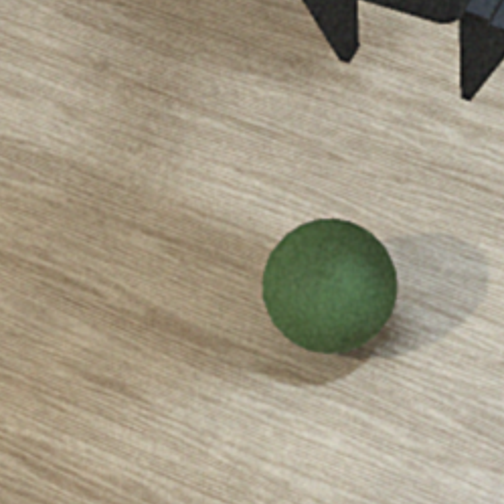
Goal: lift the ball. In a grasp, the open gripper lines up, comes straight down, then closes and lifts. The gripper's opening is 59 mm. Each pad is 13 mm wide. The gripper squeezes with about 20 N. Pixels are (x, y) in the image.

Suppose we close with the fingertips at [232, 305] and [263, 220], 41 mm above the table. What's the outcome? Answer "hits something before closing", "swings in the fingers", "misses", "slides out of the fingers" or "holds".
misses
